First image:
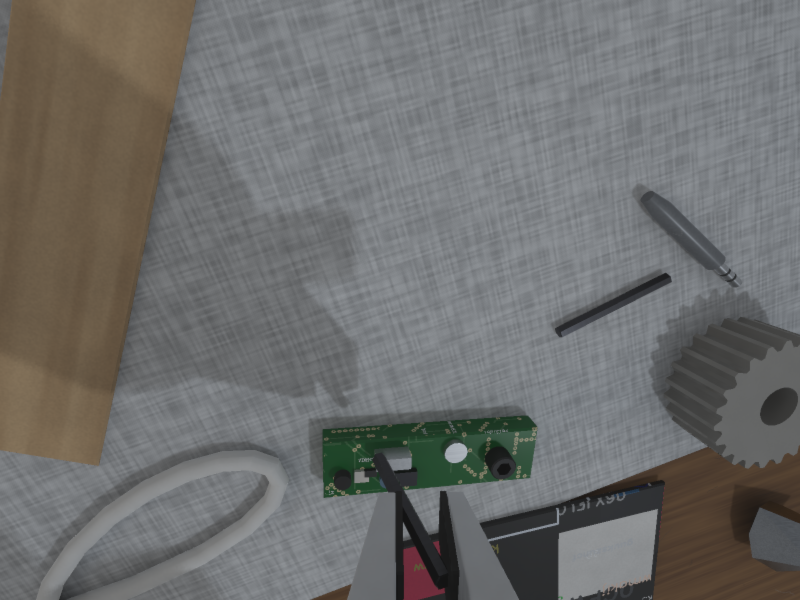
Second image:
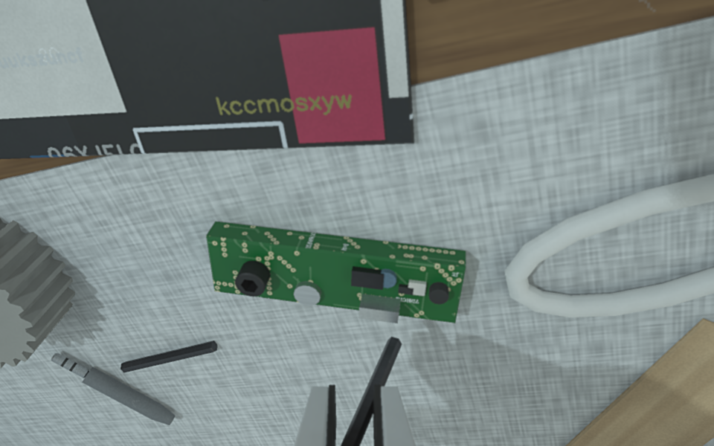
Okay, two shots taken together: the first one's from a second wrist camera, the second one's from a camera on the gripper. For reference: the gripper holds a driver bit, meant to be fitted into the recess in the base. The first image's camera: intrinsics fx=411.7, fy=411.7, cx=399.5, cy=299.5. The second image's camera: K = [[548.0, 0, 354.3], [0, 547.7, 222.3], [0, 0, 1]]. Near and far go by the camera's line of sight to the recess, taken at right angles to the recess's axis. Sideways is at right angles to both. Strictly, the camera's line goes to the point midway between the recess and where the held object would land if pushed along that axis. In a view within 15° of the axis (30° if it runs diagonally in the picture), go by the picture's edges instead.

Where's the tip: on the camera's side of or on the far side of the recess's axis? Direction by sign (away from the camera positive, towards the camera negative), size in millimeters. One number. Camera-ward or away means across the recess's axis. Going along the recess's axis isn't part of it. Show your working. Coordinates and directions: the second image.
The second image: tip at (395, 341), recess at (249, 286)
The first image: tip at (378, 457), recess at (504, 469)
Let g be the gap along the axis, d the offset away from the second image's camera, and s the offset to the right in the second image
s ≈ 43.3 mm
In the second image it looks -2.5 mm out along the axis: 0.71 g + 0.69 d - 0.14 s = -2.5
In the first image it looks -19.8 mm out along the axis: 0.71 g - 0.51 d - 0.49 s = -19.8
Solving: g = 3.3 mm, d = 1.8 mm
Answer: 1.8
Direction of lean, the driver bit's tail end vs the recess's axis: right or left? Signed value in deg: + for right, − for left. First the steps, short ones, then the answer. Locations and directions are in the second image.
Tip at (395, 341)
30 mm back along its center line: (356, 430)
If it were straight, that would be at (382, 436)
The difference has a component of 25.7 px left
At about 4.26 px/mm, that's 25.7 / 4.26 = 6.0 mm
Its tail end leans asin(6.0 / 30) = 12° that way, so its tip points right
Answer: -12
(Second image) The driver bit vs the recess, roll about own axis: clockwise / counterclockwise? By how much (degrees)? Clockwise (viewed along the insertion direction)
2° counterclockwise
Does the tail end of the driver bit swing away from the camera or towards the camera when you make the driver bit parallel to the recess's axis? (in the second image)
towards
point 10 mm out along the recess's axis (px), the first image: (517, 491)
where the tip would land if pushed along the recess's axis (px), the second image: (396, 333)
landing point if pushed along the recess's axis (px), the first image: (377, 451)
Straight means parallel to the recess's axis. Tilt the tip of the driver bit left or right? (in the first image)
Right
